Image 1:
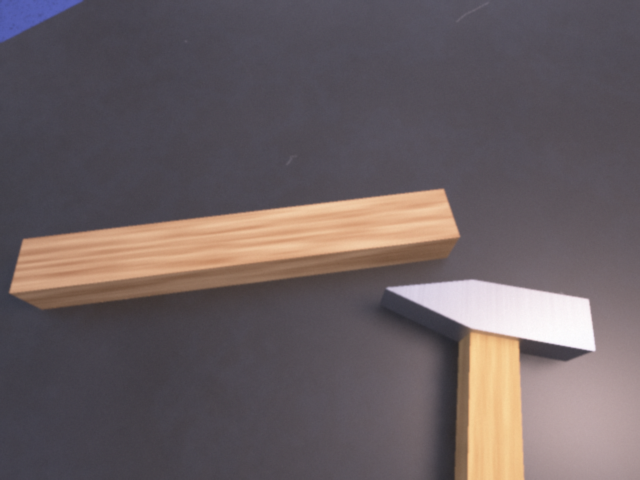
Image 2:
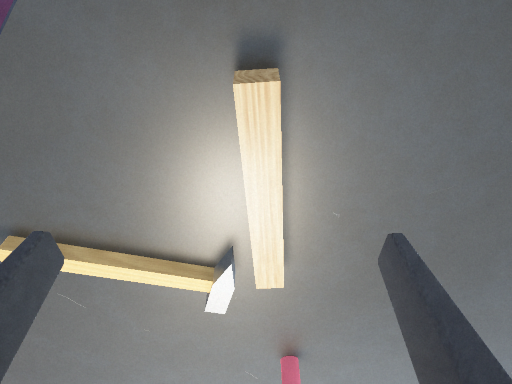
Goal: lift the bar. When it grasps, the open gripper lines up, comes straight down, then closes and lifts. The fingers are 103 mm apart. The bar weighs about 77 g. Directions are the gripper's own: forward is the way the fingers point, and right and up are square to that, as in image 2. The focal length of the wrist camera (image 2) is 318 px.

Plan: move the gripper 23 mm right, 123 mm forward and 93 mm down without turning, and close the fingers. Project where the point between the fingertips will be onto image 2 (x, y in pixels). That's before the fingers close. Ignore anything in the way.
(268, 206)

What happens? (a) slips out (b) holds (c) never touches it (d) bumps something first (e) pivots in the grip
b

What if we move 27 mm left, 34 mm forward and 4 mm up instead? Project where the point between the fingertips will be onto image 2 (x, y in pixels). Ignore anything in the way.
(159, 172)

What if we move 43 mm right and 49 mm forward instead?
(328, 161)

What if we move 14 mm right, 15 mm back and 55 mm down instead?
(260, 369)

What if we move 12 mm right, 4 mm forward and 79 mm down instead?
(256, 347)
